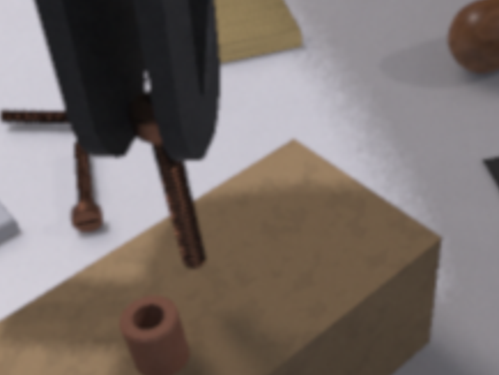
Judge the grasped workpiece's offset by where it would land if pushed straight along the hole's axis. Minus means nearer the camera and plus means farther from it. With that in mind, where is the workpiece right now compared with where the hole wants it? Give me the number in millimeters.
+8.3 mm

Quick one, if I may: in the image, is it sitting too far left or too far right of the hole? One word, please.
right
